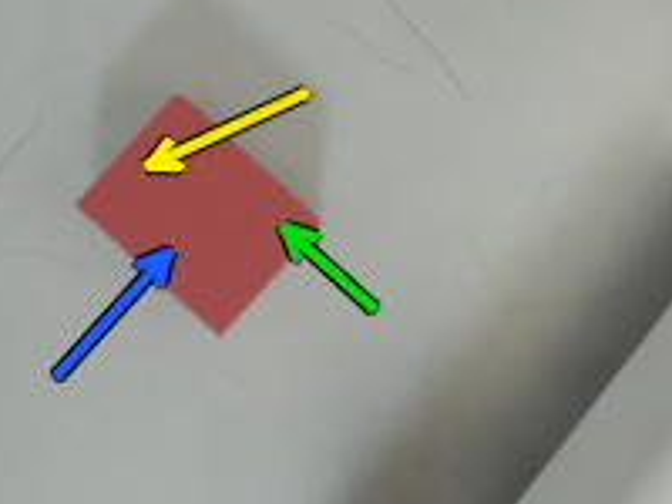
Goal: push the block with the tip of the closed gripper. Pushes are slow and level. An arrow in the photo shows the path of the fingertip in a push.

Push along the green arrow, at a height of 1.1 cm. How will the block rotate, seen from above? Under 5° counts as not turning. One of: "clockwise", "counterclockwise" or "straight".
counterclockwise
